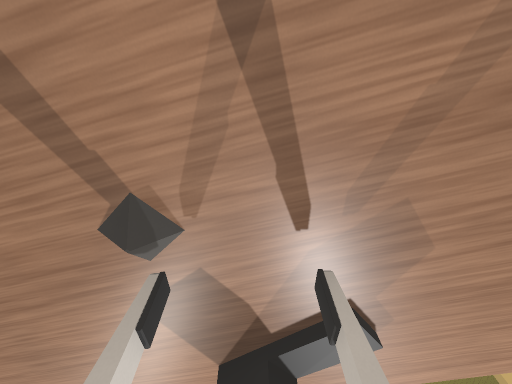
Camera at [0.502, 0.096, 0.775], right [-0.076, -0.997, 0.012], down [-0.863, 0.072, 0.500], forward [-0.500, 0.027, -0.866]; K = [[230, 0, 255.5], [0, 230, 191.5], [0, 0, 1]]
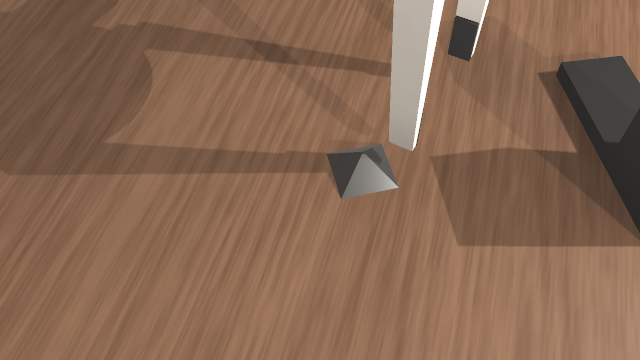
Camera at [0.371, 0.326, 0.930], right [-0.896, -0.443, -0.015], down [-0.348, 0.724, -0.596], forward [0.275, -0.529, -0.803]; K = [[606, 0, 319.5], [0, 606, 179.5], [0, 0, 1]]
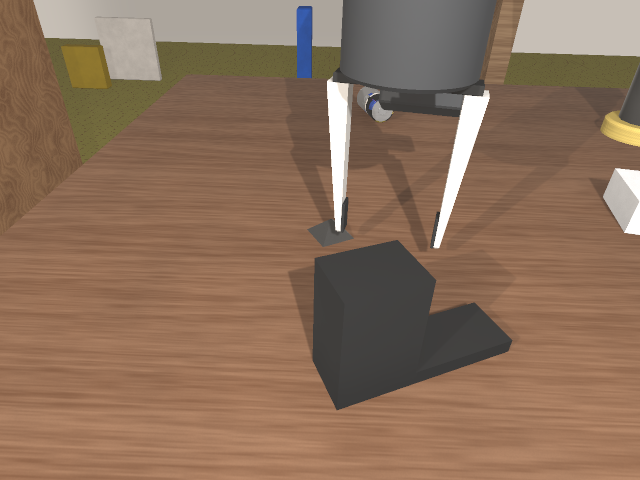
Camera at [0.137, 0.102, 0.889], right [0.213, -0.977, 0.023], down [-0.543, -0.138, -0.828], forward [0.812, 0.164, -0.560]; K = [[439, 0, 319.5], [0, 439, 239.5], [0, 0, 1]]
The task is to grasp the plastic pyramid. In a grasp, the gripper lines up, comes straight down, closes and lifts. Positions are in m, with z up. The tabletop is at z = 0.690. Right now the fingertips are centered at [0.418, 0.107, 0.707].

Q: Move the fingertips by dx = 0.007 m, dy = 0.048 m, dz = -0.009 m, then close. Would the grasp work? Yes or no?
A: No

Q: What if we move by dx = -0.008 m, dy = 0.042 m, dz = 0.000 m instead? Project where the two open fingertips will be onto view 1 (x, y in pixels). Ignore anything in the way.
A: [83, 297] and [224, 294]
